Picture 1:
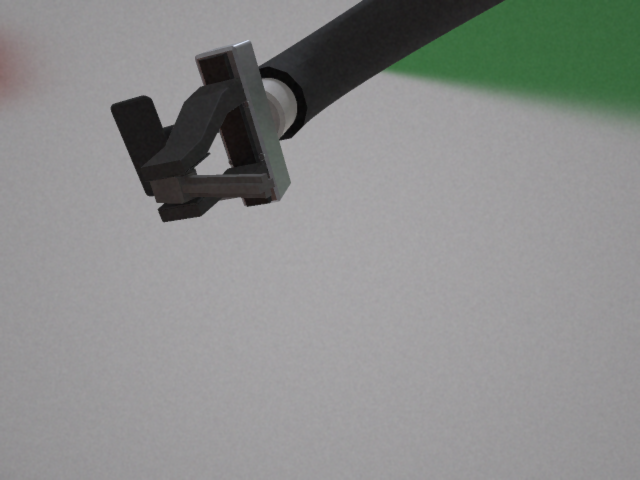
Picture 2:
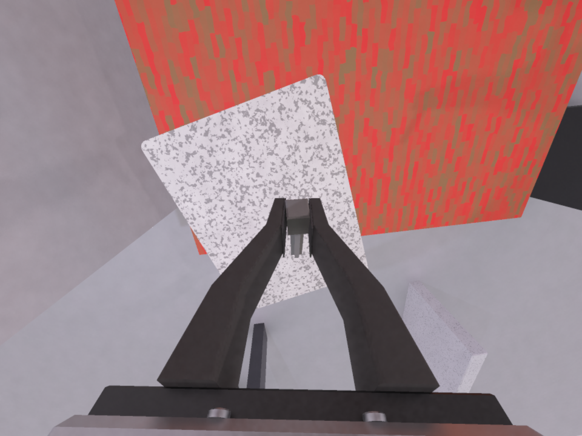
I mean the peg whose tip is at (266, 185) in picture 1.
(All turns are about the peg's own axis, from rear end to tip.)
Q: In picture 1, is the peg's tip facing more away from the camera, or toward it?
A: toward
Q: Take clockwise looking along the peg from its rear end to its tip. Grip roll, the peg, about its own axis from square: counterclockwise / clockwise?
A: counterclockwise
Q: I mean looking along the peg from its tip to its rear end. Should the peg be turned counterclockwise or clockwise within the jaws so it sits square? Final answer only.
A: counterclockwise
